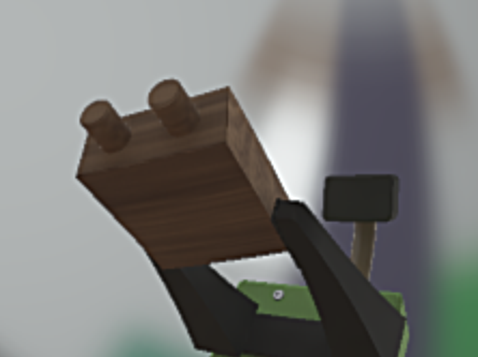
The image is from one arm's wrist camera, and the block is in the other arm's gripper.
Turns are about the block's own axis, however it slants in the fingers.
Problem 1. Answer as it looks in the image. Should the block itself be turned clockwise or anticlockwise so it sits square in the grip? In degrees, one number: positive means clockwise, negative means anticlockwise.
+14.3
